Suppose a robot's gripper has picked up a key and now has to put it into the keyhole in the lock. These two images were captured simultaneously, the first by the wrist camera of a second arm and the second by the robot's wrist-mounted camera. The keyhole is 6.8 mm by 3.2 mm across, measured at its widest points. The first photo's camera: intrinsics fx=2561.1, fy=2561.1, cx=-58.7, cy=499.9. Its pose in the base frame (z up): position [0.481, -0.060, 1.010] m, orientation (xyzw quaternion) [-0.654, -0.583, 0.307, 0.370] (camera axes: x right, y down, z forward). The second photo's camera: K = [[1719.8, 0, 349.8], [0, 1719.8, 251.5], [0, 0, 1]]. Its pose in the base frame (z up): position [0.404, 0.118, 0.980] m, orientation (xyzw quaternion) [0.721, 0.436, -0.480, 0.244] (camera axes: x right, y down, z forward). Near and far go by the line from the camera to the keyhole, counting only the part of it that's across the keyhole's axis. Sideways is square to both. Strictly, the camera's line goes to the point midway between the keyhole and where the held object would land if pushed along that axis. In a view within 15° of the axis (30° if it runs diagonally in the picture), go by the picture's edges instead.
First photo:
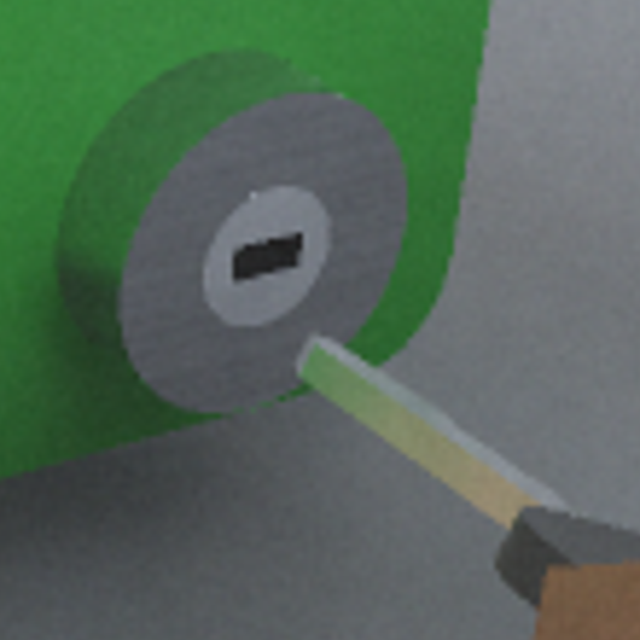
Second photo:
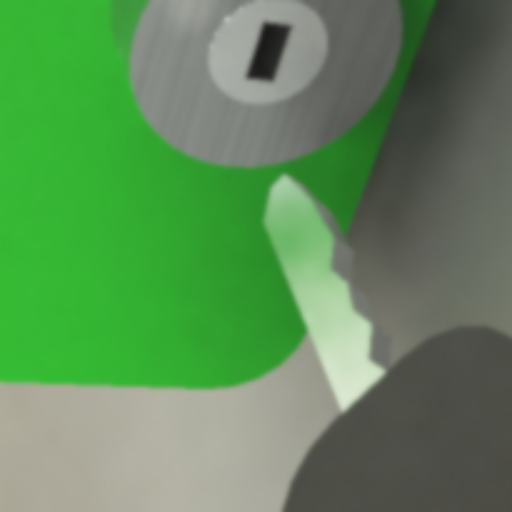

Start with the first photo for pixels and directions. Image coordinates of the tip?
(311, 351)
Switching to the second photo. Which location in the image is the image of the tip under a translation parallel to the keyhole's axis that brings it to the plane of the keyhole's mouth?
(249, 104)
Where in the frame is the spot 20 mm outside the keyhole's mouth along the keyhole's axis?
(325, 167)
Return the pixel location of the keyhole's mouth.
(268, 51)
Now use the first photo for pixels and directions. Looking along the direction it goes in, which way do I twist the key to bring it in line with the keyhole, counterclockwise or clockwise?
Twist it 28° counterclockwise.
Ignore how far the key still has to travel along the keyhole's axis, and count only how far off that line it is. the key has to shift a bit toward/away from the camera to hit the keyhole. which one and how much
away, 5.0 mm
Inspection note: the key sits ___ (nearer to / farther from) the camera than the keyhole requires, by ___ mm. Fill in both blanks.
Nearer to, 5.0 mm
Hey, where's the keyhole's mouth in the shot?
(267, 257)
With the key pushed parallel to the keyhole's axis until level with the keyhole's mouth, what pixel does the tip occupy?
(202, 271)
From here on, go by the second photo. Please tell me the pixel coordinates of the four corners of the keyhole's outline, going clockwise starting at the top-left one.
(263, 20), (292, 24), (273, 82), (244, 78)
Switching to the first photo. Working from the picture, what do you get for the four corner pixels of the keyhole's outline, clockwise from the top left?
(234, 248), (303, 231), (299, 266), (230, 283)
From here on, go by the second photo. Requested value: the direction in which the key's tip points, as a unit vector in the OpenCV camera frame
[-0.29, -0.61, 0.74]
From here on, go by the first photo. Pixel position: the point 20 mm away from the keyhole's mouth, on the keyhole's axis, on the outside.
(424, 367)
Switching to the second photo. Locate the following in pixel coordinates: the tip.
(287, 187)
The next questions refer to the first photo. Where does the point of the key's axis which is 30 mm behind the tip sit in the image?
(581, 545)
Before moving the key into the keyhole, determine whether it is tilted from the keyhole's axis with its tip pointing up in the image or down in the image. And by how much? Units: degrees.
0 deg
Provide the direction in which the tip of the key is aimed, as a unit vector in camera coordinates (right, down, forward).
[-0.49, -0.47, 0.73]
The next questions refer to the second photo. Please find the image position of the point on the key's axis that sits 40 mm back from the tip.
(420, 485)
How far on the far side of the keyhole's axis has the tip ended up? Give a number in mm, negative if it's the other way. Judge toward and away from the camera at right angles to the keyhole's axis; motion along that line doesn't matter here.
4.9
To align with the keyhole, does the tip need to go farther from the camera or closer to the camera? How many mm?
closer, 4.9 mm
